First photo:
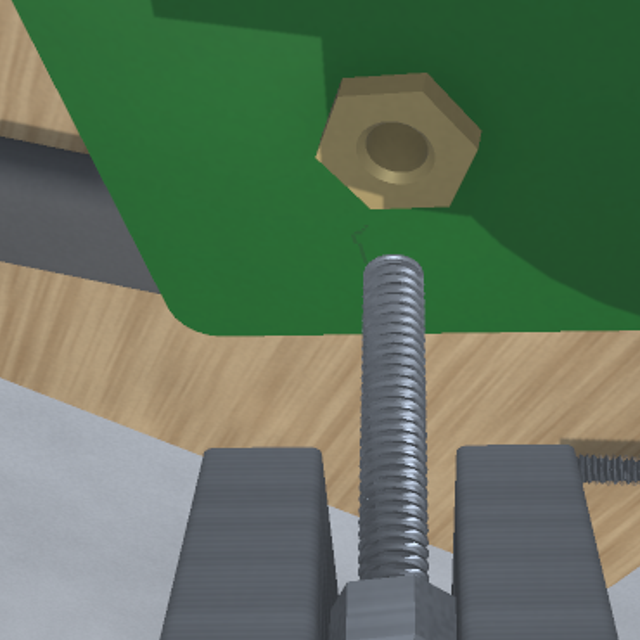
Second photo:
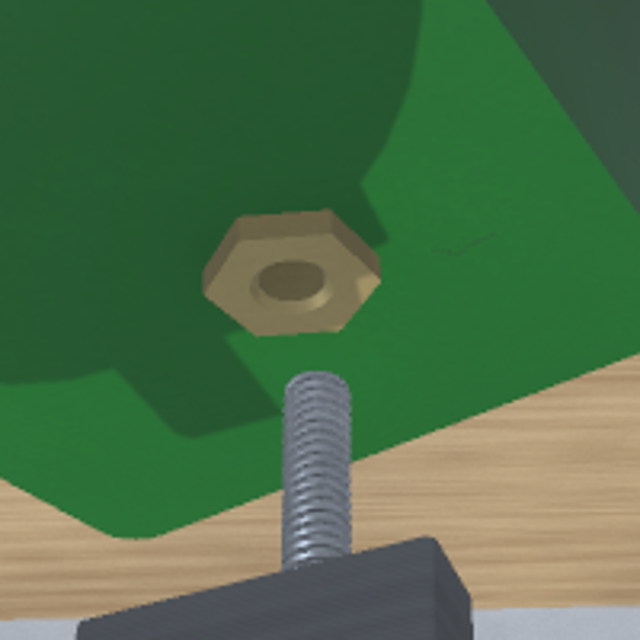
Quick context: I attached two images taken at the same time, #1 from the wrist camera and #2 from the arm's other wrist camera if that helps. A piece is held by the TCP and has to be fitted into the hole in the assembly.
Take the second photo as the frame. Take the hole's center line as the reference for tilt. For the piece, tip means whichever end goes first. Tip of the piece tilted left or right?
Right

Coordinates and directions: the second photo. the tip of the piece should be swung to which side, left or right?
left
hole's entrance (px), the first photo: (395, 153)
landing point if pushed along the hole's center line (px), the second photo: (310, 267)
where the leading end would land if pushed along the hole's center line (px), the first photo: (415, 176)
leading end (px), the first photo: (393, 273)

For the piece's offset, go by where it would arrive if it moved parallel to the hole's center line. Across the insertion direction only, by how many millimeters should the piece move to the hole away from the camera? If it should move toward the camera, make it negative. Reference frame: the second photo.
+2 mm

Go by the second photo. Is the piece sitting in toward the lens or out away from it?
in

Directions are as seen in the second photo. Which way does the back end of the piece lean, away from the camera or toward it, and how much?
Toward the camera, 9 degrees.

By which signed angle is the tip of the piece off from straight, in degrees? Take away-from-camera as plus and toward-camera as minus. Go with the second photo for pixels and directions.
+9°
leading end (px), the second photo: (317, 391)
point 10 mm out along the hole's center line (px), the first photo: (374, 239)
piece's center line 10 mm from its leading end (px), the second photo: (316, 498)
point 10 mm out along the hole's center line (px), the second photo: (297, 395)
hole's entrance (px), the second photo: (292, 287)
